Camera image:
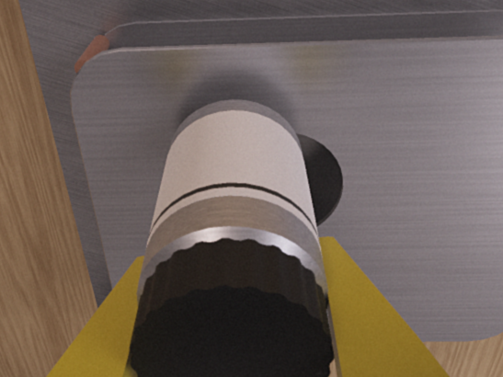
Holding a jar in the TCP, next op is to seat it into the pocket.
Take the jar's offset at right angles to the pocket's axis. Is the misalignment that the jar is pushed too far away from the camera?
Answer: No

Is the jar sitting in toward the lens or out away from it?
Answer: in

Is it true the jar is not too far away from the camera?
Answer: Yes

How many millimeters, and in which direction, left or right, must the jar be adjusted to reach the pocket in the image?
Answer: 12.8 mm, right

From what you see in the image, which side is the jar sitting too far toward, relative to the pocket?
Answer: The left

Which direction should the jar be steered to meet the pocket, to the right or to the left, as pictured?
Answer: It should be steered to the right.
